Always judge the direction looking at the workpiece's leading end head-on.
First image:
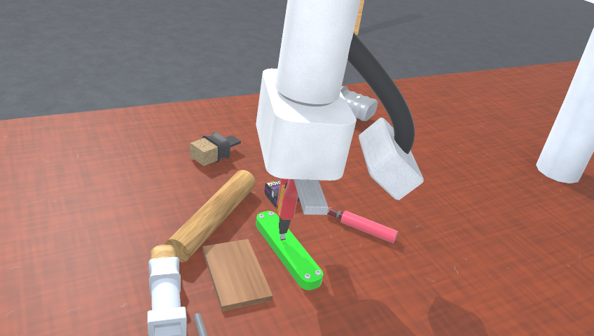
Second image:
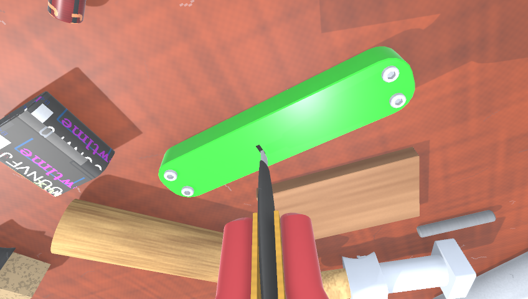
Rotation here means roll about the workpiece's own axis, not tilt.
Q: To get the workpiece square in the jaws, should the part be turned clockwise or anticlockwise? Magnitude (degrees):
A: Anticlockwise, 14°
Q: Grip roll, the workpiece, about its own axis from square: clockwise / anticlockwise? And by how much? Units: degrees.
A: Clockwise, 14°
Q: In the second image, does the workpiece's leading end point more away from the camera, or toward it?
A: Away
